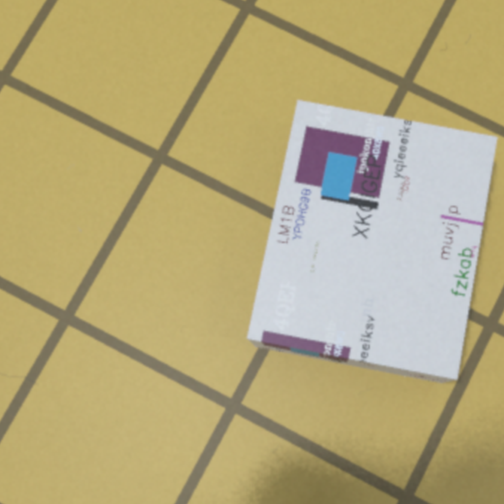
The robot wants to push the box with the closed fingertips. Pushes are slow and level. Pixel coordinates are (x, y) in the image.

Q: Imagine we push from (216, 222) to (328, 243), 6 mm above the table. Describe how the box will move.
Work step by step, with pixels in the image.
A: In the image, it goes mostly right.
The center of mass is at (371, 245). Projected to the push's height, it's at (370, 250).
The push's line passes through the center of mass.
Pushing right, through the center of mass, slides it with almost no turn.
Answer: It slides along with almost no turn.
